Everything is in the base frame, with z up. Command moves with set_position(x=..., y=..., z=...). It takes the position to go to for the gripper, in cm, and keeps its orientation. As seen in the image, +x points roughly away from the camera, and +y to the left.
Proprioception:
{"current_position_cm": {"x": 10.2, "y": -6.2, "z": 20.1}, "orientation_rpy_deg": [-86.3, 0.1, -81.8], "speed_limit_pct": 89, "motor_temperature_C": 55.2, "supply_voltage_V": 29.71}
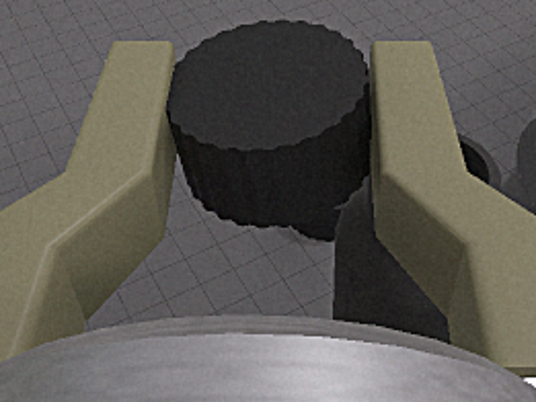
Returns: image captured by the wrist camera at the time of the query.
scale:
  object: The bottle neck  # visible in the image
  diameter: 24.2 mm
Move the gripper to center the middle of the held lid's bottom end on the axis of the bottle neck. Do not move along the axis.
set_position(x=11.4, y=-8.8, z=20.1)
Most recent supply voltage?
29.71 V
